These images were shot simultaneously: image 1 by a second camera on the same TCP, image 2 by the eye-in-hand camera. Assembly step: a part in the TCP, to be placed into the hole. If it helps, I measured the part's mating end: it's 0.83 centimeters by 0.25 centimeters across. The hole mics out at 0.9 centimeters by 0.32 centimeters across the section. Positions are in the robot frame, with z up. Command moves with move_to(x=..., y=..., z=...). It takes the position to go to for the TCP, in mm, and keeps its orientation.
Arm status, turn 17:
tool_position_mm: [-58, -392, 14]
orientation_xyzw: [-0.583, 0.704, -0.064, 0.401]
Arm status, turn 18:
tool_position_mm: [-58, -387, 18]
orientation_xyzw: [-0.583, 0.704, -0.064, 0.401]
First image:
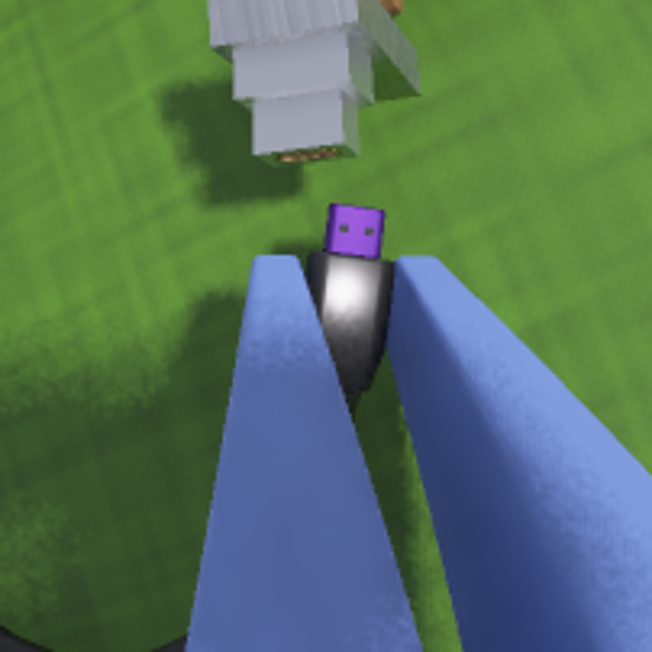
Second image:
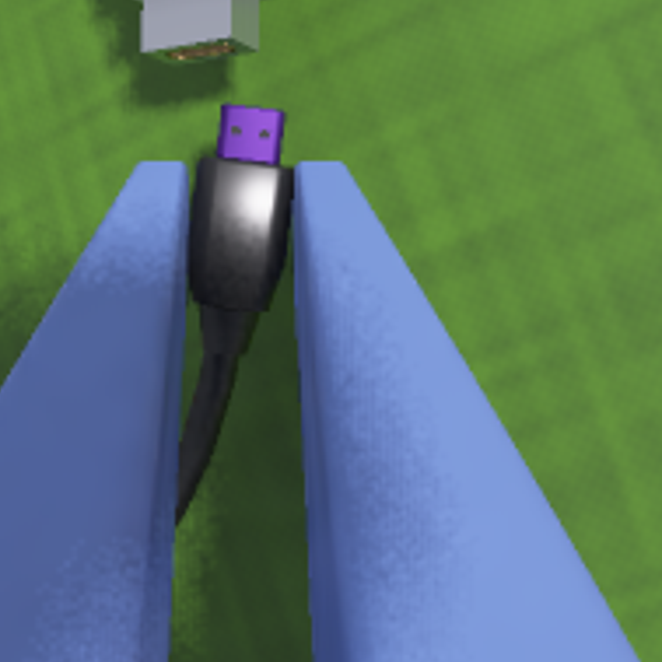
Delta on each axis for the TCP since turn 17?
[0, 5, 4]
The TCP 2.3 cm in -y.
move_to(x=-58, y=-410, z=18)
